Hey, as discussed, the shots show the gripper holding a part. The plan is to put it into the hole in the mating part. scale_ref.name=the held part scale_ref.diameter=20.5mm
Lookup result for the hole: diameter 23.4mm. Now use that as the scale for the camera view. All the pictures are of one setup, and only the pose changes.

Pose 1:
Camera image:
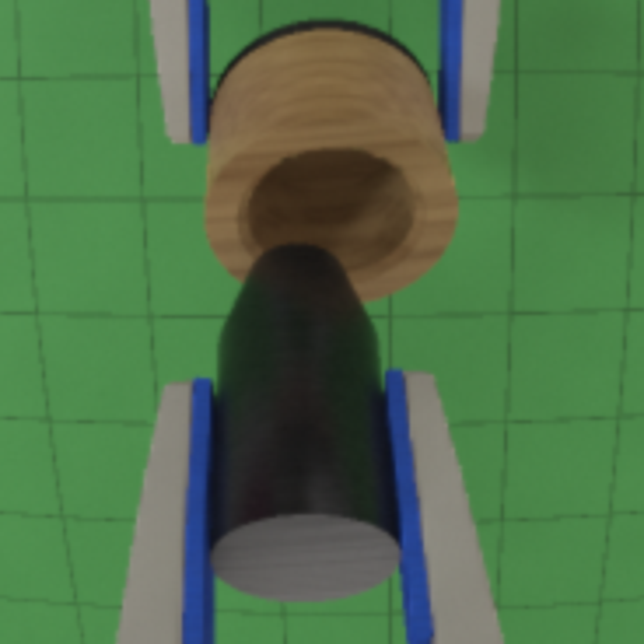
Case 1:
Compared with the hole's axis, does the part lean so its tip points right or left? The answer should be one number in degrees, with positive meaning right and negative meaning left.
1
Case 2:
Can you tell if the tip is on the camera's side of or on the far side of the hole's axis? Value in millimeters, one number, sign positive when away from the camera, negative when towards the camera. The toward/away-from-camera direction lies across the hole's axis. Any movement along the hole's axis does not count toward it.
5
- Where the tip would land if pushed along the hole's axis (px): [295, 250]

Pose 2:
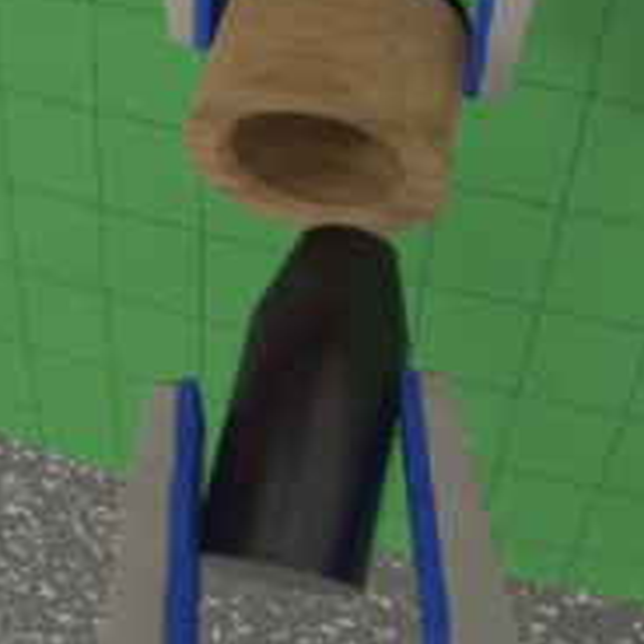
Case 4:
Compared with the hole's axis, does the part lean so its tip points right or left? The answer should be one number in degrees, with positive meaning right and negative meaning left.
0
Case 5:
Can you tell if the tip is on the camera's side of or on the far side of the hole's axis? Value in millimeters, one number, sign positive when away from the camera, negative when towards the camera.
6
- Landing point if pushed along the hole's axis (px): [358, 203]

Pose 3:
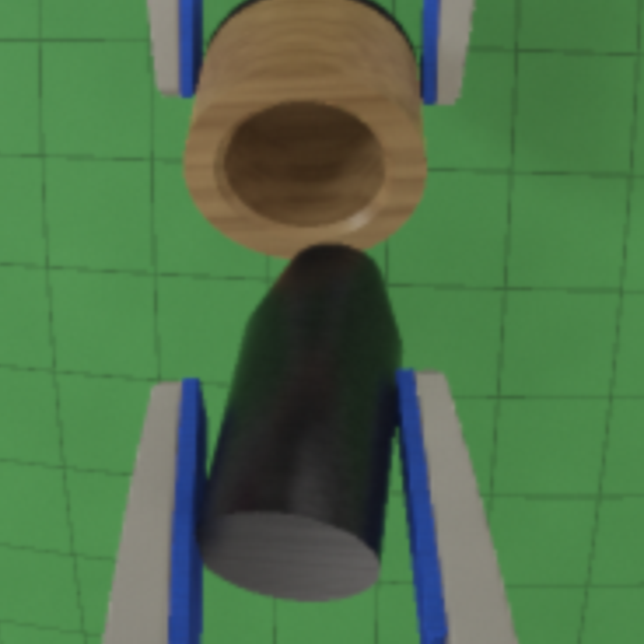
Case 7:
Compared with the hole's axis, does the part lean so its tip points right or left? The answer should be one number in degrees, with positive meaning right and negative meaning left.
6
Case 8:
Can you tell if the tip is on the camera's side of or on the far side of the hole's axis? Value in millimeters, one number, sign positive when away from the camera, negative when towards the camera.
6
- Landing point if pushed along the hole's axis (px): [336, 207]

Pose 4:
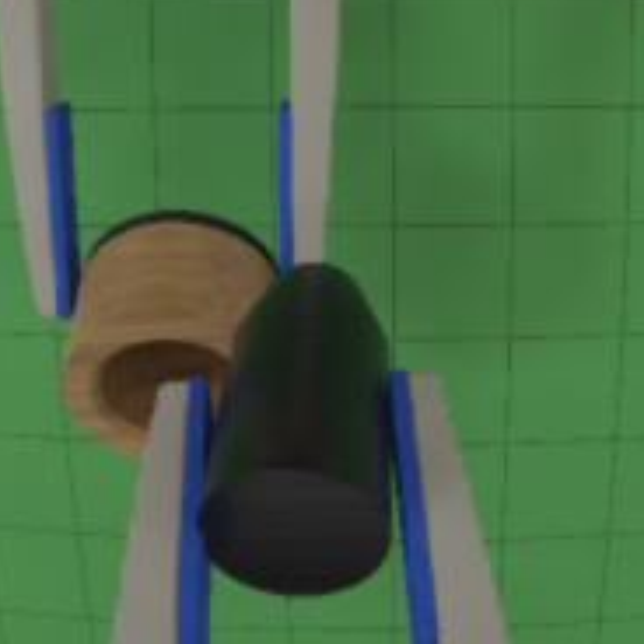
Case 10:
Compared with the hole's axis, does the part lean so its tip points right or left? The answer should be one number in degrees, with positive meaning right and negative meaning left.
6
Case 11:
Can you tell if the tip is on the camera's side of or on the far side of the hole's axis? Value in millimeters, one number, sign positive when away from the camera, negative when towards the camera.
-23
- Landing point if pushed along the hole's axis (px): [315, 295]

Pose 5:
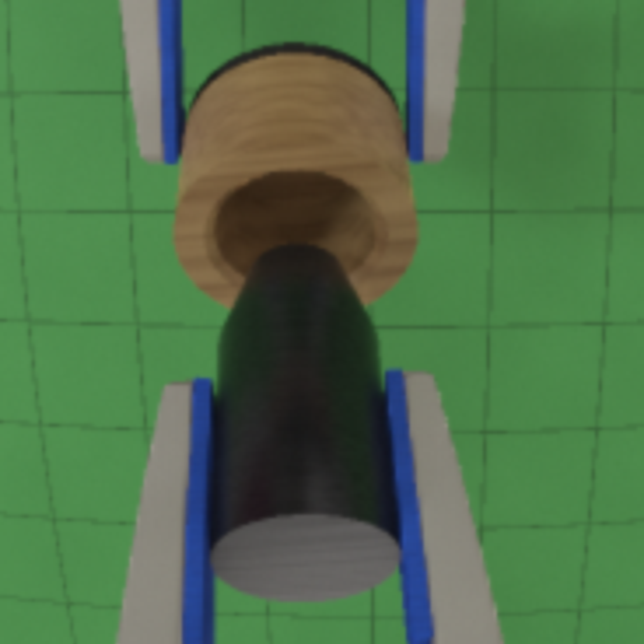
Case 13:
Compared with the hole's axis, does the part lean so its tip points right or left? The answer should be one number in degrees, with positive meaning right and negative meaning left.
0
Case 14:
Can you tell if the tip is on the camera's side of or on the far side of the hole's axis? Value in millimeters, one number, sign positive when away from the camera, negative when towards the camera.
0
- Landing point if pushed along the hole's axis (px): [295, 240]

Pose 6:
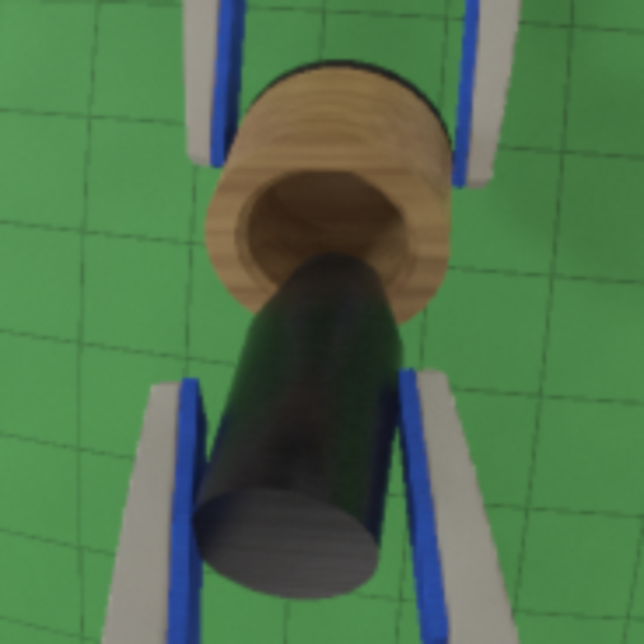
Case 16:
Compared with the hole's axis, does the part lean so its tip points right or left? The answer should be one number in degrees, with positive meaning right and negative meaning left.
1
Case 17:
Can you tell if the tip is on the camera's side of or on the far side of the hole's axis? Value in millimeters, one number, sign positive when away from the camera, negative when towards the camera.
3
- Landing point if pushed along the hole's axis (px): [342, 264]

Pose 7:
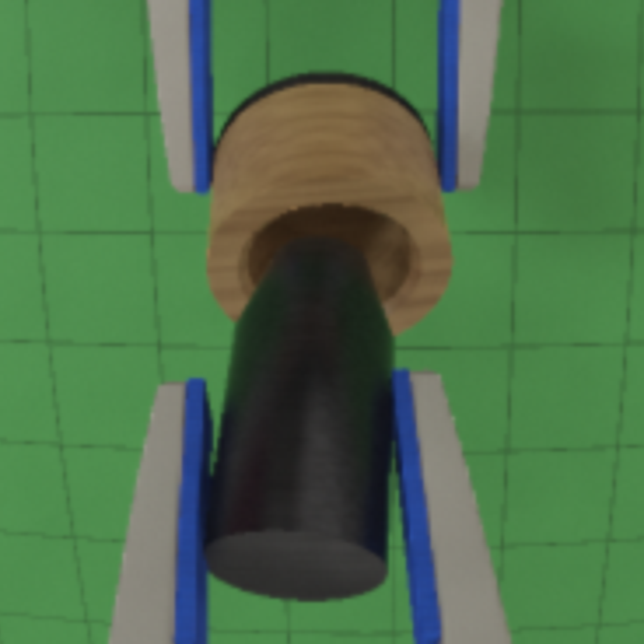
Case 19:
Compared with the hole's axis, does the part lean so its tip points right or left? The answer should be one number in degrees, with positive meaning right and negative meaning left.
6
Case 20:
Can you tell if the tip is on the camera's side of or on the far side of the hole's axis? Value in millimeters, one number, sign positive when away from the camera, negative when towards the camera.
-5
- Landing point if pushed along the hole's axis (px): [319, 246]
